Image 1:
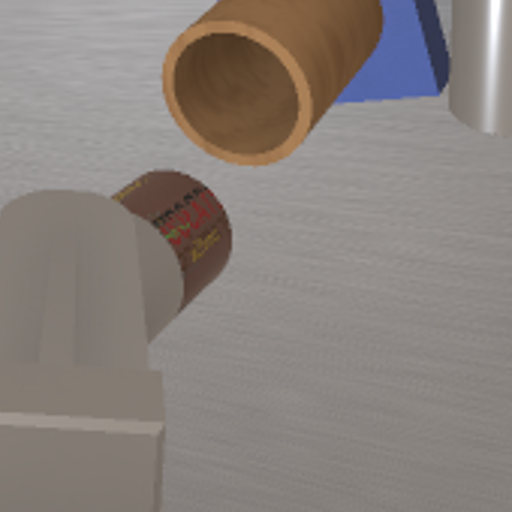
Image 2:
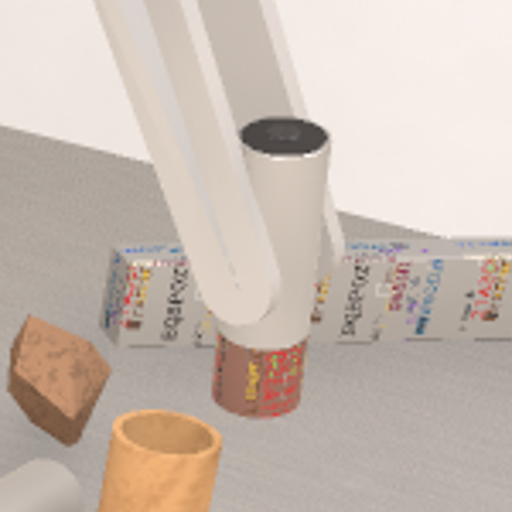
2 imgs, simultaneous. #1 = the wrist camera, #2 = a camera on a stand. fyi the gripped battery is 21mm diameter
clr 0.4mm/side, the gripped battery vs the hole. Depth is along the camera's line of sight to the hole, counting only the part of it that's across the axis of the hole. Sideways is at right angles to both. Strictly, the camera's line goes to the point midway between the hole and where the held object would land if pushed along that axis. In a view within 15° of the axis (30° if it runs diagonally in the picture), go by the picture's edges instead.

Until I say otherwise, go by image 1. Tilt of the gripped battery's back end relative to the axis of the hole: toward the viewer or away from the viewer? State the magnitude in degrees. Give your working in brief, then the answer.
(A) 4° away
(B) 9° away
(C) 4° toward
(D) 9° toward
If it were straight, the gripped battery would be seen about 42° from end-on
It's seen about 33° from end-on
Its back end leans 42 - 33 = 9° toward the viewer, so its tip points away from the viewer
Answer: D
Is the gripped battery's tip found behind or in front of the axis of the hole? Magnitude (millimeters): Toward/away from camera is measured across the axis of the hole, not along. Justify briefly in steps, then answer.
Image 1: tip at (174, 228), hole at (234, 94)
Image 2: tip at (255, 395), hole at (167, 433)
Let g be the gap along the axis, d the offset away from image 1's camera, and s the offset to the right in image 1
s ≈ 7.4 mm
In image 1 it looks 23.4 mm out along the axis: 0.57 g + 0.82 d - 0.03 s = 23.4
In image 2 it looks 12.6 mm out along the axis: 0.9 g + 0.2 d + 0.38 s = 12.6
Solving: g = 5.3 mm, d = 25.1 mm
Answer: Behind, 25.1 mm
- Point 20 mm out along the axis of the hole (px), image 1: (180, 150)
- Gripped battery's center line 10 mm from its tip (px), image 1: (149, 249)
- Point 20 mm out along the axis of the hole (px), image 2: (181, 358)
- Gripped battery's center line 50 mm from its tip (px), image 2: (275, 214)
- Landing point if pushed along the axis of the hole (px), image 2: (251, 415)
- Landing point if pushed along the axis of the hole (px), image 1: (188, 212)
